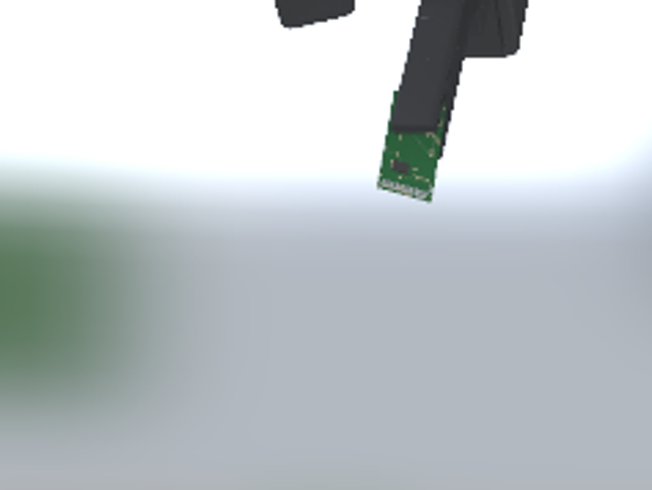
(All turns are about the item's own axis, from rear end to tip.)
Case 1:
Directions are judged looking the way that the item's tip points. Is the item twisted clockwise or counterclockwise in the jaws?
counterclockwise
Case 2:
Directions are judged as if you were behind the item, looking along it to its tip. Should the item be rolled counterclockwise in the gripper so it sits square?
no
